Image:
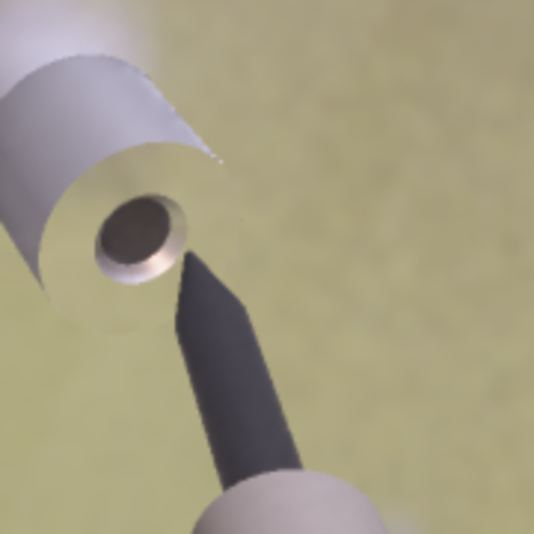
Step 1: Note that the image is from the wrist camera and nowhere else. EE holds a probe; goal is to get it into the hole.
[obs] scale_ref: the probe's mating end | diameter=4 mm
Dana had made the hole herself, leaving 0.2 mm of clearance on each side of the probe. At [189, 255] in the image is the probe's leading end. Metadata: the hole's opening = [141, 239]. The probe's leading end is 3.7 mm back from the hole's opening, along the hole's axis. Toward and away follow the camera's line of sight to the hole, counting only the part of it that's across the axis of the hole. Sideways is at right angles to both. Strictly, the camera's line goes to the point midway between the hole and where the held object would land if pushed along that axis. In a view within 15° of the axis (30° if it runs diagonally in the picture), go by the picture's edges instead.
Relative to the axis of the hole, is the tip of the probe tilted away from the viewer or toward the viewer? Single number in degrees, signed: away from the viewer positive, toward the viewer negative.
+9
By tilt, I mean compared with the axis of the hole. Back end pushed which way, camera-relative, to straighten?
Away from the camera.
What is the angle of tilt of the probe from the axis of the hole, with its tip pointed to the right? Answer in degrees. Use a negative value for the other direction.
+12
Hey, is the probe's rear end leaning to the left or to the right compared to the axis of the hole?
Left
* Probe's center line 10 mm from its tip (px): [228, 374]
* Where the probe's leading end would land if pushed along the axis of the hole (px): [160, 217]
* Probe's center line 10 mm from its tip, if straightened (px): [277, 369]
